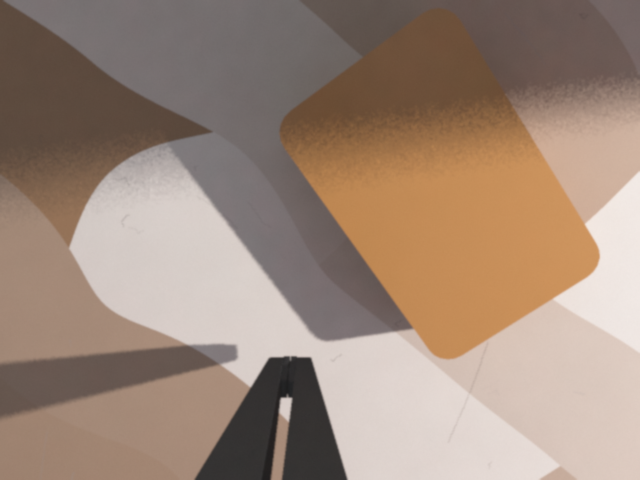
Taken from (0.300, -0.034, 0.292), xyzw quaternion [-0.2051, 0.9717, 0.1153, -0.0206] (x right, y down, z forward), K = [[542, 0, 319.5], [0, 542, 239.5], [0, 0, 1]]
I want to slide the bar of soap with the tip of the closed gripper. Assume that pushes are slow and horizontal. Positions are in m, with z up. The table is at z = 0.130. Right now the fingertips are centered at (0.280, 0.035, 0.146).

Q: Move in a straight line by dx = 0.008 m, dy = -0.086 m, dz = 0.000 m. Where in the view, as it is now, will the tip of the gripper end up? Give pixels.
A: (394, 72)

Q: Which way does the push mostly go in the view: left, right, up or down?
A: up

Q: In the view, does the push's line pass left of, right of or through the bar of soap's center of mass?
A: Left of it

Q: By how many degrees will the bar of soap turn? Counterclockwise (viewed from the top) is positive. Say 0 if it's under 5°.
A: -39
